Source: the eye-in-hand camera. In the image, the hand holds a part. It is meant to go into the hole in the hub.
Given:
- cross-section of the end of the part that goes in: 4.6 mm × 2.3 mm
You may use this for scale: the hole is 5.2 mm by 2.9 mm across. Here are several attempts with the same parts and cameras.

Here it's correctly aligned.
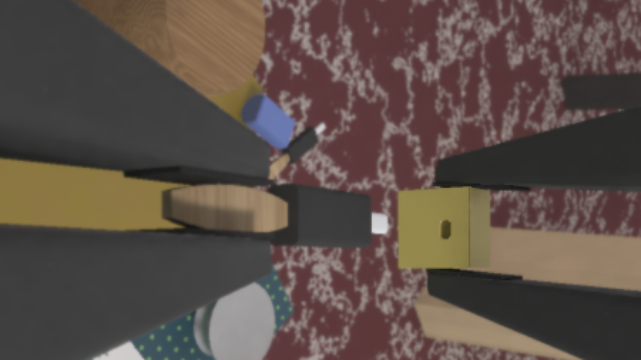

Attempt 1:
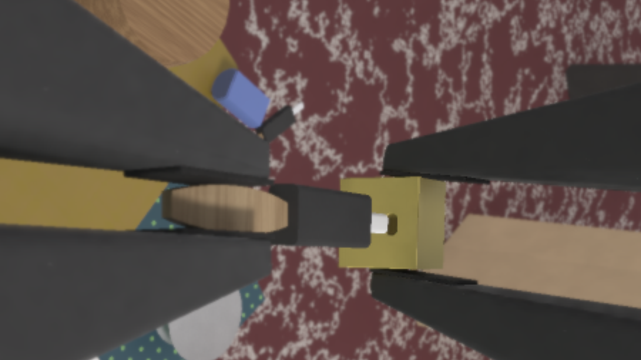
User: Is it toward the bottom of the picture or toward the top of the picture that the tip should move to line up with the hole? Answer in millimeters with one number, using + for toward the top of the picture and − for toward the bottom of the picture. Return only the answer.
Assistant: 0

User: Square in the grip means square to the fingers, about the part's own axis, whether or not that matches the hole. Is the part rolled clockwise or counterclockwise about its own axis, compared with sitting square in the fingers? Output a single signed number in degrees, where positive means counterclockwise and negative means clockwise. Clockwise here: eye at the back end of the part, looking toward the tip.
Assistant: -2

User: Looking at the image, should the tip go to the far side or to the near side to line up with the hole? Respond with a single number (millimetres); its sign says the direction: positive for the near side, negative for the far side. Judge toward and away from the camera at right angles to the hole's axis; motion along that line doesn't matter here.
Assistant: 0
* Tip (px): (383, 223)

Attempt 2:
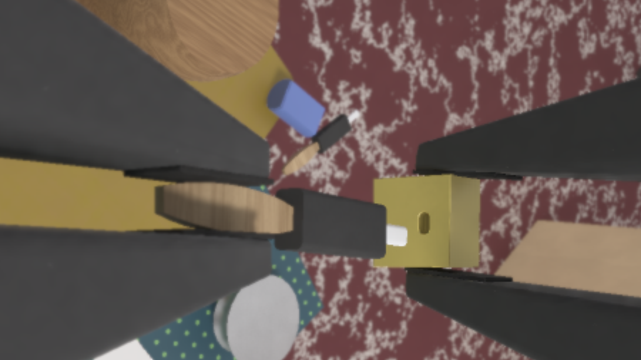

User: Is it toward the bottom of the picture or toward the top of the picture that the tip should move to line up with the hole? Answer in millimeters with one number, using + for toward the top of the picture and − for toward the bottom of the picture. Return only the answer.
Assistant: 3

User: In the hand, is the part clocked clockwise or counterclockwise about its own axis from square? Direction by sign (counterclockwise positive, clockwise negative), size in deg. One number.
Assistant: 0

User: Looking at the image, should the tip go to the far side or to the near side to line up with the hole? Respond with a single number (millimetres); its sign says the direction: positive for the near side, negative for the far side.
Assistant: 0
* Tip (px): (402, 236)
